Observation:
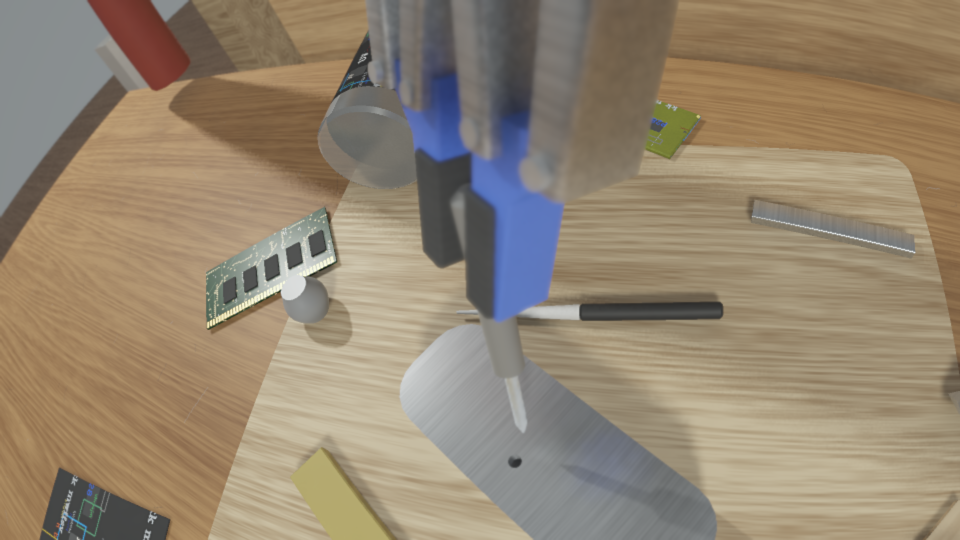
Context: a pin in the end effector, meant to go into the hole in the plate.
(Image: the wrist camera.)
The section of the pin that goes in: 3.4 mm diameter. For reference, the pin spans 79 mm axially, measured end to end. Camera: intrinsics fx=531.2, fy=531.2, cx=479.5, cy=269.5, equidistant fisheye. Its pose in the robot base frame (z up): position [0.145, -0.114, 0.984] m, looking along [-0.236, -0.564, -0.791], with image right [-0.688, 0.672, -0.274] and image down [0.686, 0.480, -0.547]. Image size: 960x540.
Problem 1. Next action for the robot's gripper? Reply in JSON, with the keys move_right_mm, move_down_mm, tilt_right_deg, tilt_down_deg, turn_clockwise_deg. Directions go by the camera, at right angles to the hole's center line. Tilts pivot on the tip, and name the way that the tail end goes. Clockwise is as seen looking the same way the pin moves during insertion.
{"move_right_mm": -4.9, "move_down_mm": 5.9, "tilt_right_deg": -5, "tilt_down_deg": 18, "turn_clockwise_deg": 0}

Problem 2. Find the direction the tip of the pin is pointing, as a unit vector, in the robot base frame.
[0.27, 0.16, -0.95]

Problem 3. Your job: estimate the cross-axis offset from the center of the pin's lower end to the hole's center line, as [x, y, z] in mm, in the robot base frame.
[7.6, 0.8, 0.0]

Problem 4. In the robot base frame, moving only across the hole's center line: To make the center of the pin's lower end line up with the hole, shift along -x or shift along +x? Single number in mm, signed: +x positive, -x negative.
7.6

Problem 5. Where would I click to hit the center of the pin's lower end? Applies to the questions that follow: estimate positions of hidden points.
(523, 432)

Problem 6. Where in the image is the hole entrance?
(514, 461)

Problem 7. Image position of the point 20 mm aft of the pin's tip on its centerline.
(513, 389)

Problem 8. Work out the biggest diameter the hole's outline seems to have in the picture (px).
14

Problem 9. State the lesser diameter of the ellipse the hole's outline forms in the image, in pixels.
13

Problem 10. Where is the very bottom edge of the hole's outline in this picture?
(515, 468)

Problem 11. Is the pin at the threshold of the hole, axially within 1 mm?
no

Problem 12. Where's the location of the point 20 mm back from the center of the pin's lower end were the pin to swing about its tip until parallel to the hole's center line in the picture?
(507, 410)

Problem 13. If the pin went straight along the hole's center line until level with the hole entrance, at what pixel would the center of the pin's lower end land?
(530, 441)

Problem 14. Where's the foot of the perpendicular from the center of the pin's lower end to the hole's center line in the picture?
(507, 453)
